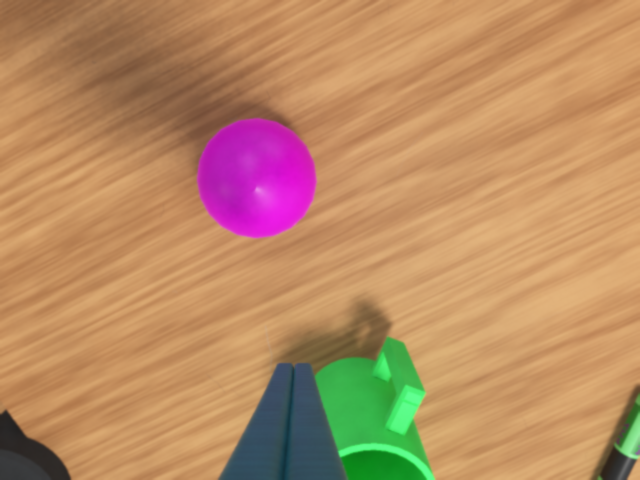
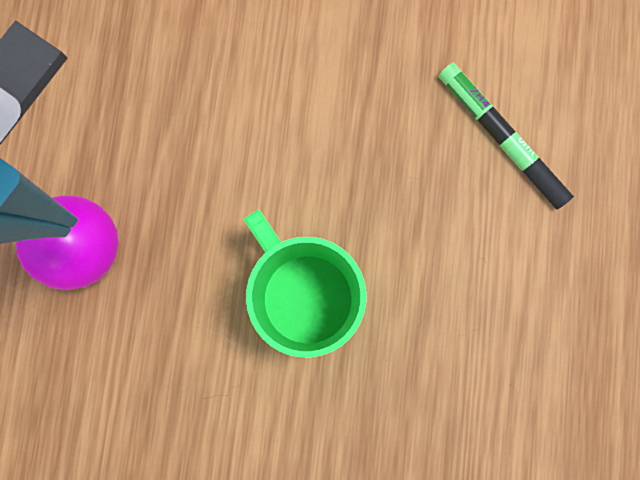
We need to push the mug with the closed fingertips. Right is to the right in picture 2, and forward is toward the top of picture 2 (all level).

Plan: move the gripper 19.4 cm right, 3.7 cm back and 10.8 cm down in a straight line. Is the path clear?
No
